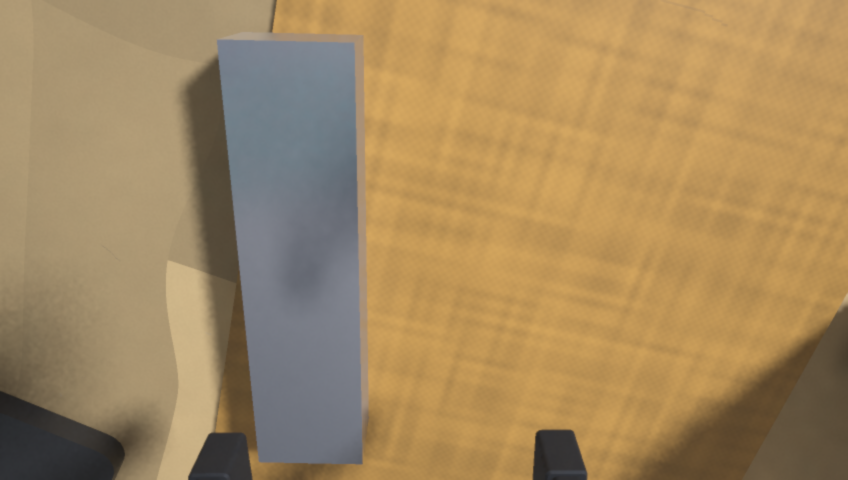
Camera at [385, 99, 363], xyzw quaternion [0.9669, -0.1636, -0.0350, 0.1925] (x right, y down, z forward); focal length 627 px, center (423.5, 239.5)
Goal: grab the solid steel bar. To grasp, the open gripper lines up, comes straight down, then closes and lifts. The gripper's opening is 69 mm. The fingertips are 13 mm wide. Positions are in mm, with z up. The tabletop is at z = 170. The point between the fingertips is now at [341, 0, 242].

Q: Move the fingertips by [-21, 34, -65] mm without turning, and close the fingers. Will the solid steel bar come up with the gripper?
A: Yes

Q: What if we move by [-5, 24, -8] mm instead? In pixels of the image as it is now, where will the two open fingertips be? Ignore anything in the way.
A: [197, 365] and [482, 363]

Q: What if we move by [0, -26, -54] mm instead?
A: [324, 401] and [528, 400]

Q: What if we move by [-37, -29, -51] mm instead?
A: [227, 443] and [427, 442]

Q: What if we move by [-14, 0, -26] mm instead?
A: [227, 406] and [469, 404]

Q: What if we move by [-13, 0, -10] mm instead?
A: [214, 443] and [477, 441]
